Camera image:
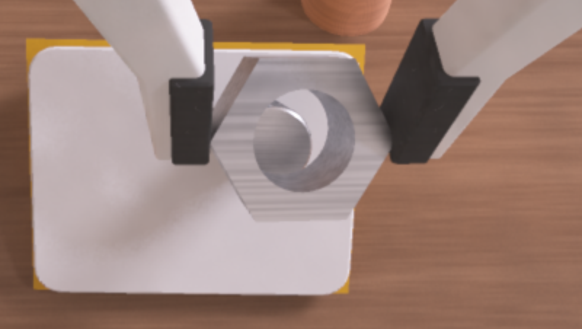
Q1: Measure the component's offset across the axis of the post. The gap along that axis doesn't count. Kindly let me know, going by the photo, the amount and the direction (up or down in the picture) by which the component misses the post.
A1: Up, 6.1 mm

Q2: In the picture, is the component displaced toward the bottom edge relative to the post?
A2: No

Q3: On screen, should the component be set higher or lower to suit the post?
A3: lower

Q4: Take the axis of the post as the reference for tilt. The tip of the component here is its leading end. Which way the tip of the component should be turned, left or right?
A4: It should be turned to the right.
